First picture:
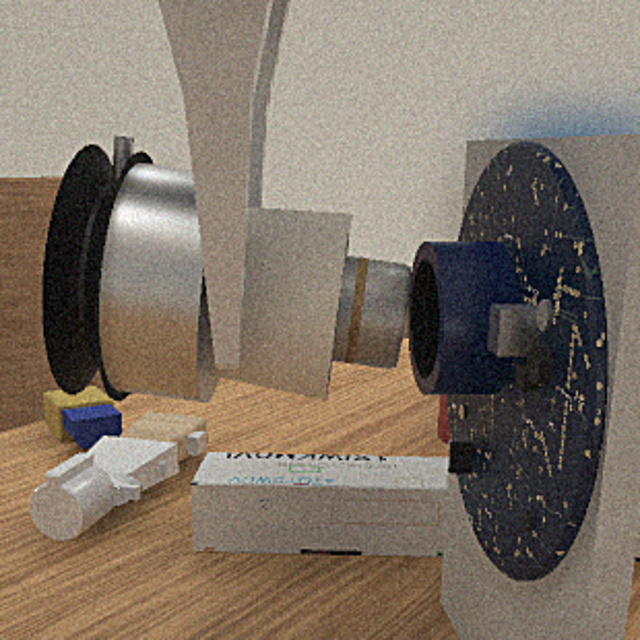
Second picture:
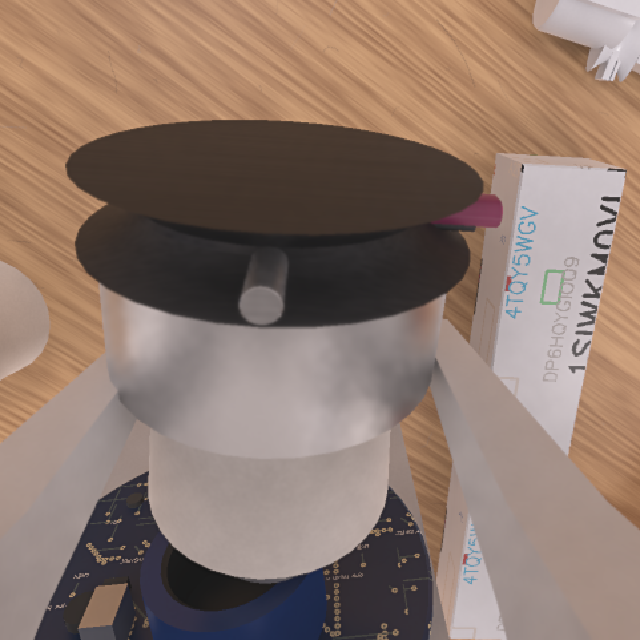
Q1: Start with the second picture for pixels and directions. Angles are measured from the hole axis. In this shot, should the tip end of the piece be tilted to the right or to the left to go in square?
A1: It should be tilted to the right.

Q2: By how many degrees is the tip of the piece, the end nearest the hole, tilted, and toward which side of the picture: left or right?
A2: 8° to the left

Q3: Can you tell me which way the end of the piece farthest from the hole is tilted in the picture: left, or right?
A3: Right

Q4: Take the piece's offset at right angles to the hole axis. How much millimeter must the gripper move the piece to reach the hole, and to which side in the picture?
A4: 8.0 mm to the left

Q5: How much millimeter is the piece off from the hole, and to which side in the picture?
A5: 8.0 mm to the right

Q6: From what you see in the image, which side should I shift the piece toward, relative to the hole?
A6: The left

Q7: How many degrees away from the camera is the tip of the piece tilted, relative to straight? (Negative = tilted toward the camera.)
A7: 9°

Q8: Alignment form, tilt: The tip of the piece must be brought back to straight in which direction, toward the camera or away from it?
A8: The tip must be brought back 9° toward the camera.

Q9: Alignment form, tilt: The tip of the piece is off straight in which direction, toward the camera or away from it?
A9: The tip is off straight by 9° away from the camera.
